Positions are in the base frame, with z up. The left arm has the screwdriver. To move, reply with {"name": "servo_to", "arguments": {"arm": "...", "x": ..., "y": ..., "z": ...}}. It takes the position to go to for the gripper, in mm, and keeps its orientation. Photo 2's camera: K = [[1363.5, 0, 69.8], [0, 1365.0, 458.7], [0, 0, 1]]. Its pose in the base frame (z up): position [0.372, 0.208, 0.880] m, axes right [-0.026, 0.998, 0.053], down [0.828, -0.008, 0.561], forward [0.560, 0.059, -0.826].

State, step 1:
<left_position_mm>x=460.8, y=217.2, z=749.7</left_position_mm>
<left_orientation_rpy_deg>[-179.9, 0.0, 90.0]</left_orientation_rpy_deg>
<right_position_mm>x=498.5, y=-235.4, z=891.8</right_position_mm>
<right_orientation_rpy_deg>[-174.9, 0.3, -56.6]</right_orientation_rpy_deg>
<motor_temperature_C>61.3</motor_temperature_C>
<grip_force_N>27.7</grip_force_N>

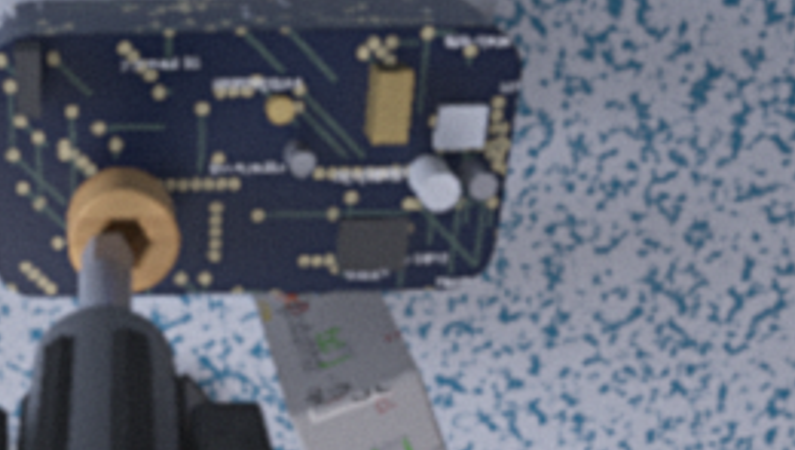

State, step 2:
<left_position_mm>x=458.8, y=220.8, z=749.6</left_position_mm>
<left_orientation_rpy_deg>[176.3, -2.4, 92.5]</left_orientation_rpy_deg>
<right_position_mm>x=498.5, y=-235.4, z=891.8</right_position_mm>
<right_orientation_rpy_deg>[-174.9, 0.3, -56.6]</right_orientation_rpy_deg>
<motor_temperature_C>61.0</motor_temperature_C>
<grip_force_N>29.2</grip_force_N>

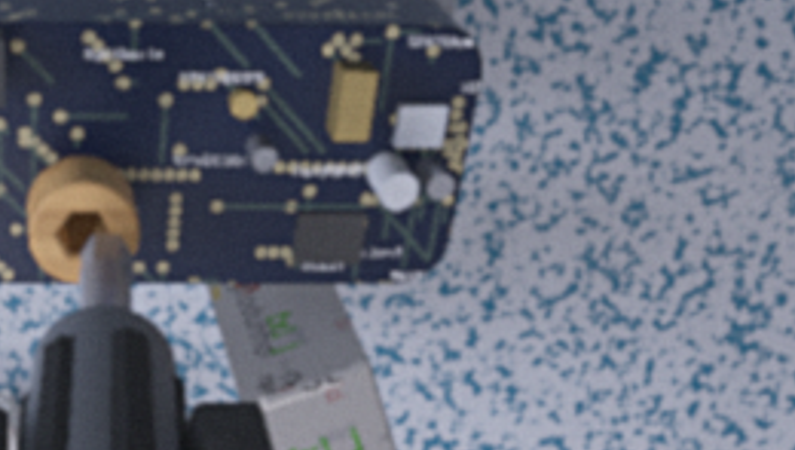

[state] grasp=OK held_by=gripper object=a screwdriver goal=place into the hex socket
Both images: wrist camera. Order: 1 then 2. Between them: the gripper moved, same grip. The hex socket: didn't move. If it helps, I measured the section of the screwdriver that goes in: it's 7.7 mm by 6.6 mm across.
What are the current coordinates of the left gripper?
x=458.8, y=220.8, z=749.6
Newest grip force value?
29.2 N
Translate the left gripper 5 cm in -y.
{"name": "servo_to", "arguments": {"arm": "left", "x": 458.8, "y": 170.8, "z": 749.6}}
